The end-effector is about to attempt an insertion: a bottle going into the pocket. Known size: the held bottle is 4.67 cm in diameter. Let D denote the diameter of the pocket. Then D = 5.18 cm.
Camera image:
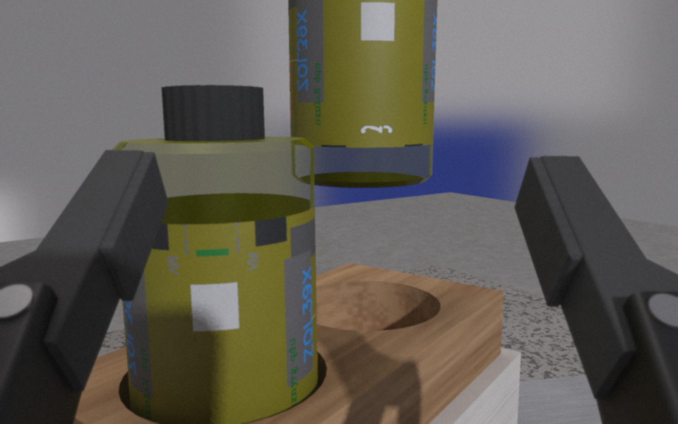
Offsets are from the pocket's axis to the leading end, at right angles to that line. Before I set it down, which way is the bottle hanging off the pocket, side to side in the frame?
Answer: Left
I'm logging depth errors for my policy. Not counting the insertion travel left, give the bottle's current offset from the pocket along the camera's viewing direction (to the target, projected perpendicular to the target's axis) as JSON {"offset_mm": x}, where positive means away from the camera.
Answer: {"offset_mm": -1.8}
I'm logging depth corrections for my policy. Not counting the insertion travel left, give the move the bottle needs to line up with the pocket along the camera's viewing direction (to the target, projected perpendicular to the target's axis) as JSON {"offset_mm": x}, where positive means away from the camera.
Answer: {"offset_mm": 1.8}
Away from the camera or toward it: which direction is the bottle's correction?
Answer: Away from the camera.
